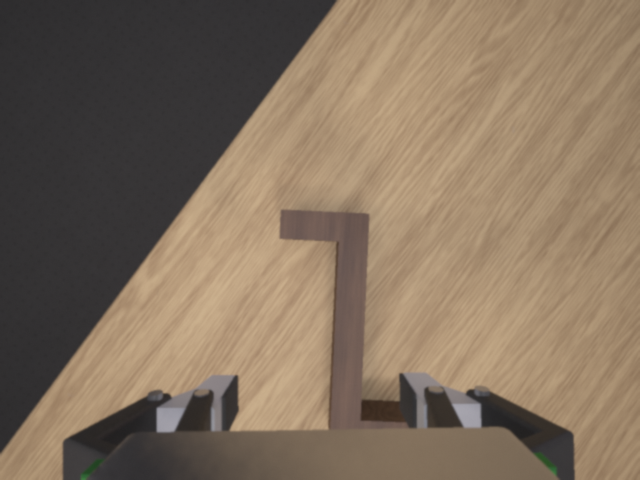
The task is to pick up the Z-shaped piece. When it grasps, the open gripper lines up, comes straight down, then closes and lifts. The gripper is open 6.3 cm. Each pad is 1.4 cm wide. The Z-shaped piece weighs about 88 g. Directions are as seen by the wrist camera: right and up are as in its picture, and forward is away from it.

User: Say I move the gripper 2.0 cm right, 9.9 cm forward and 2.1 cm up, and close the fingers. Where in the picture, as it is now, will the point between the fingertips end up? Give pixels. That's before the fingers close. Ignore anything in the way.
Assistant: (347, 296)

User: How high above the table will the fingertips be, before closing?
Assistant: 2.3 cm

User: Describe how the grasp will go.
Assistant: It's held firmly, and lifts cleanly.

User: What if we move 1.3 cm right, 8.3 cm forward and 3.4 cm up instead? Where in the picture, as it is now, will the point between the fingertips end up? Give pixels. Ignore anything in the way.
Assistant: (340, 279)
